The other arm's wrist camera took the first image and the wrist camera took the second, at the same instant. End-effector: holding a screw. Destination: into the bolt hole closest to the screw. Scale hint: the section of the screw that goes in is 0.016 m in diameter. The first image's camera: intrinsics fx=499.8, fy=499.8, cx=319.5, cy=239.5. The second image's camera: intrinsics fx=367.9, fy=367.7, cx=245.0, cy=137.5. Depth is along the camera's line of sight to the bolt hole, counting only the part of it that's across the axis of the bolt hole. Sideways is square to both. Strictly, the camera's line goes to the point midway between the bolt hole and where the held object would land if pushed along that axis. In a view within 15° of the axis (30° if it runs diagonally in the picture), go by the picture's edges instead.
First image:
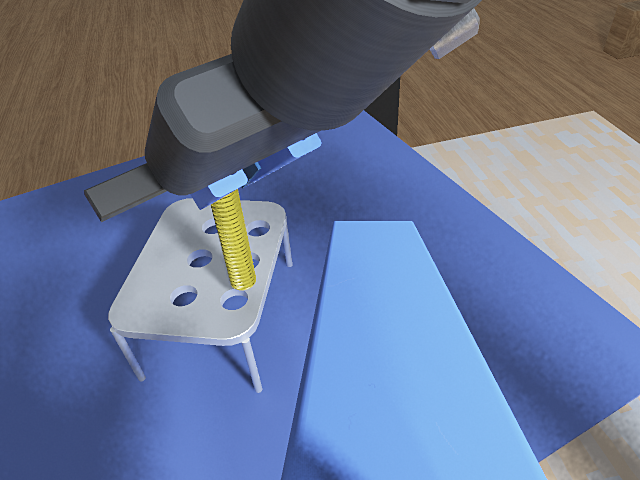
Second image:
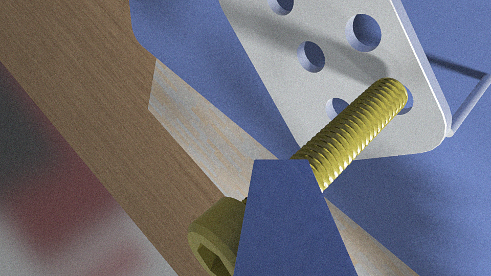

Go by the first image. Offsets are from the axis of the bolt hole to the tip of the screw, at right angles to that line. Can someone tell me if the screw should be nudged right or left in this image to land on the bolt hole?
It should be nudged left.
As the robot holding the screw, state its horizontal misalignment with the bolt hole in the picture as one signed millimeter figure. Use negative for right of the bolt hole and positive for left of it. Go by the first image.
-8.2 mm
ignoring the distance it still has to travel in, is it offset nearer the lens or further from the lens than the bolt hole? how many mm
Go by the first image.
further from the lens, 3.0 mm
